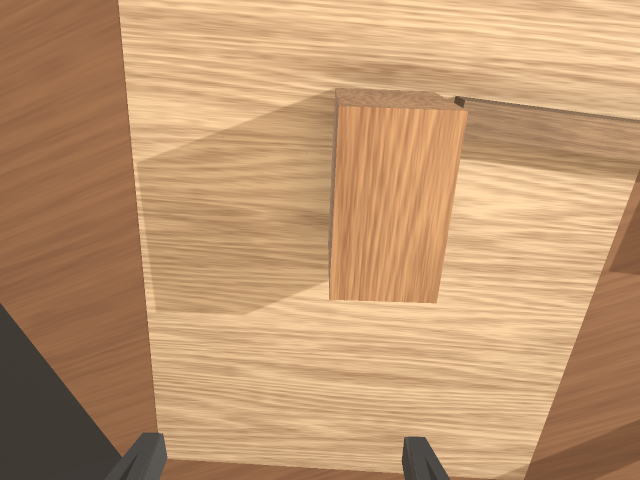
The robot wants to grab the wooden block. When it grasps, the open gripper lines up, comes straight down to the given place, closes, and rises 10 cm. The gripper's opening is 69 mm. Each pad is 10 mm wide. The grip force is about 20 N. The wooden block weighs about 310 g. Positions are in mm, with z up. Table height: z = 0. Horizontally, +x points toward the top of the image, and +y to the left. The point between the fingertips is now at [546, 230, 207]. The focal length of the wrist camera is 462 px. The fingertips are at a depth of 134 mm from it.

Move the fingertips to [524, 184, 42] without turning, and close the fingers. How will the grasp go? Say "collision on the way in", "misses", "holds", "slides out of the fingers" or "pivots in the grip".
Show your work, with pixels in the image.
Open fingertips: [325, 259] and [433, 260]
Their height above the table: 42 mm
Way in: clear.
The fingers overlap it by 36 mm from their tips.
Width at the pads: 61 mm
Once gripped, the pads press on it head-on.
Weight: about 310 g
Center of mass: [383, 190], 45 mm horizontally from the middle of where it's gripped
The pads can hold that.
Answer: holds

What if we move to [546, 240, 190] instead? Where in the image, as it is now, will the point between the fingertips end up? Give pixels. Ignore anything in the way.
[258, 404]

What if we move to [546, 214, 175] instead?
[338, 371]

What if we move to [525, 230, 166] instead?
[294, 400]

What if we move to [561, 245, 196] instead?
[238, 382]
